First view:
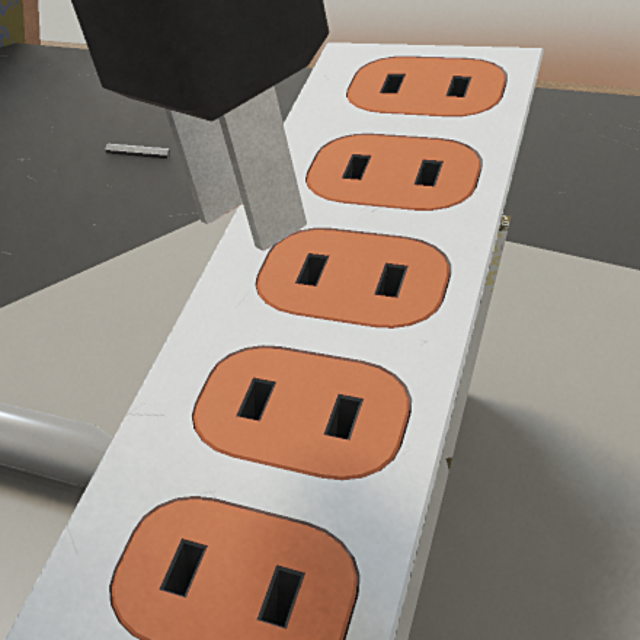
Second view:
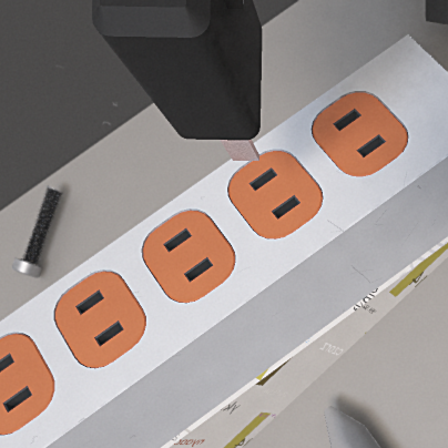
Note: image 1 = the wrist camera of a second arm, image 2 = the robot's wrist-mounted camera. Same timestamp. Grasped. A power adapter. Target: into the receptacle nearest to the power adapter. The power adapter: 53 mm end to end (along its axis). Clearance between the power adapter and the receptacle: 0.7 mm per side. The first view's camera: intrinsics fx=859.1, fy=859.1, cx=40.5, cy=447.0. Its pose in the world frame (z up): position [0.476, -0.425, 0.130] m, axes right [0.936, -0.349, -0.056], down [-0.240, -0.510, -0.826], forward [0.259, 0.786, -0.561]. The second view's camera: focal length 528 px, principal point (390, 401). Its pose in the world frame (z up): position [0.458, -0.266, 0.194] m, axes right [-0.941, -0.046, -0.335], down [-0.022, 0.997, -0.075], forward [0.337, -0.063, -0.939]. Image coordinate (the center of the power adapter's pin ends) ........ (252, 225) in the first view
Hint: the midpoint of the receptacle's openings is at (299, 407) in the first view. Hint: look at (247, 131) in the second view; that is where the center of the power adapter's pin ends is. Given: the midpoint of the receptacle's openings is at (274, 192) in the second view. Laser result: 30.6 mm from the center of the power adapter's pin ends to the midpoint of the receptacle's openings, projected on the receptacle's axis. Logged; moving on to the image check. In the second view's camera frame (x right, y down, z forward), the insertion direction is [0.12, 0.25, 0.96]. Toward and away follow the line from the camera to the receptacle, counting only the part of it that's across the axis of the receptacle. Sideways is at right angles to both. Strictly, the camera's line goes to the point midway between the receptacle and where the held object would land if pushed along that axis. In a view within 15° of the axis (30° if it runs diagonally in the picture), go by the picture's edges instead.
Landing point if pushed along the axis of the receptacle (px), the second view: (286, 208)
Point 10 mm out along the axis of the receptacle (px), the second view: (262, 170)
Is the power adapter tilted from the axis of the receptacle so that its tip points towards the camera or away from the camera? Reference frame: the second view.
Away
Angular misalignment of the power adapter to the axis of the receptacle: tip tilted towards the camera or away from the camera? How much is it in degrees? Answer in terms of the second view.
Away, 15.7°
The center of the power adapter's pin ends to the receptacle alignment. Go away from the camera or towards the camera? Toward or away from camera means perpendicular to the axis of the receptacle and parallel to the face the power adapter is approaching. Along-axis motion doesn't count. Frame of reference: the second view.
Away
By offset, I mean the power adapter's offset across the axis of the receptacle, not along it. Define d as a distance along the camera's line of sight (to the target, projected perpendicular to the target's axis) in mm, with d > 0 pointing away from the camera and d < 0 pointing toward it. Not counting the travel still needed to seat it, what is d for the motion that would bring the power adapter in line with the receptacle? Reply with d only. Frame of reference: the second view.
6.9
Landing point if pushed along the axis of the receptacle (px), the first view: (252, 397)
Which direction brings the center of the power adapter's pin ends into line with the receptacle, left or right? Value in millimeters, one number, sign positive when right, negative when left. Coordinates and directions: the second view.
-1.0
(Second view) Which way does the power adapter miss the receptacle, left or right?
right
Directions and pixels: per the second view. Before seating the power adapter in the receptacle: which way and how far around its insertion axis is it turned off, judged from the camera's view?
clockwise 38.4°
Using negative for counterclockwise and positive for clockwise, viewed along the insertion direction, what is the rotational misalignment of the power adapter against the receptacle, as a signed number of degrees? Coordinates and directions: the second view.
+38.4°
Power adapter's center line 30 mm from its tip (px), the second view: (202, 46)
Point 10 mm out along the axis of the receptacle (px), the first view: (302, 357)
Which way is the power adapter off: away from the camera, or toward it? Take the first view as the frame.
away
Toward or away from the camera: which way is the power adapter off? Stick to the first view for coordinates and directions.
Away from the camera
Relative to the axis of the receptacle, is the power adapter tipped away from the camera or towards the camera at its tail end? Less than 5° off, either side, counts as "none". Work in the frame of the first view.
Away
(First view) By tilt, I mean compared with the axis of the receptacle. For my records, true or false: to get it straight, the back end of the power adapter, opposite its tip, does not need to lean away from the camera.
True
